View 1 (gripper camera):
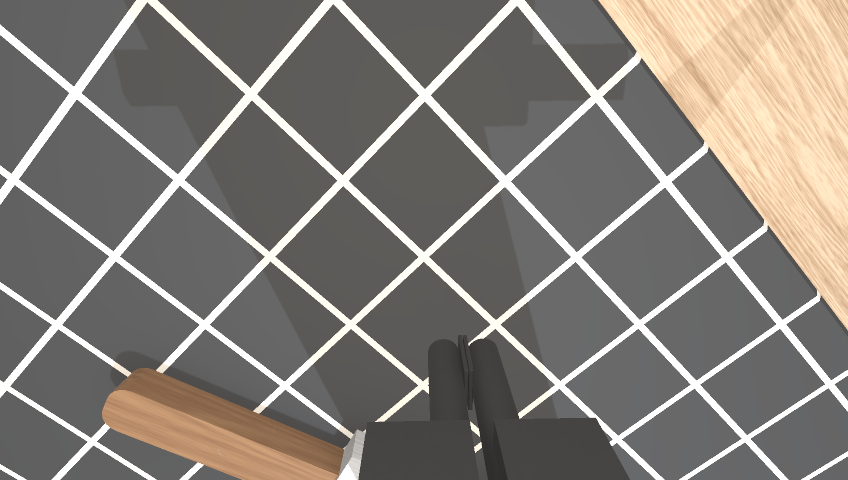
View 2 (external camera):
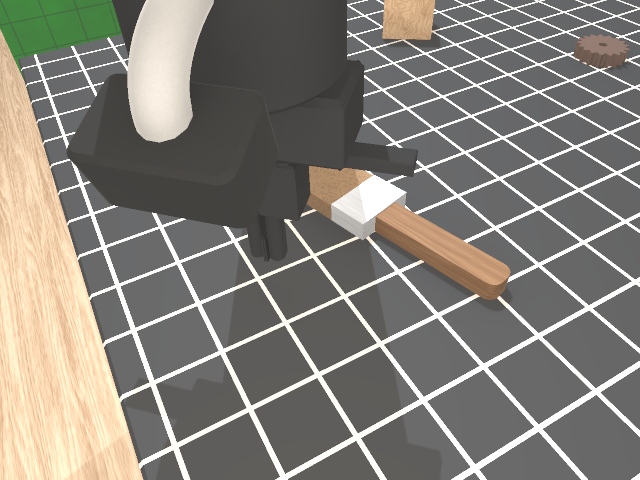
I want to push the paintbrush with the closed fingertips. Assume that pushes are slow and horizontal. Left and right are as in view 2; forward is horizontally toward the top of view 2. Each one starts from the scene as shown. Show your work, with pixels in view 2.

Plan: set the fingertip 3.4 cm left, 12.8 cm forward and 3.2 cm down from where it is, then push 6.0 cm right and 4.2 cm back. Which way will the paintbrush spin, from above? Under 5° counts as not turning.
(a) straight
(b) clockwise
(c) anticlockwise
Center of mass: (377, 211)
Path: (238, 155) to (323, 191)
The line of the push goes through the center of mass.
That leaves almost no lever to turn it.
Answer: a

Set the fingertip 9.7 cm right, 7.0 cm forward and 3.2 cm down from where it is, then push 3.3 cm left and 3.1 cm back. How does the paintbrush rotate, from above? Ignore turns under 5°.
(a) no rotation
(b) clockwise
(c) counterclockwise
Center of mass: (377, 211)
Path: (438, 204) to (390, 241)
Looking along the push, its line passes 2.2 cm left of the center of mass.
Pushing on the left turns it clockwise.
Answer: b
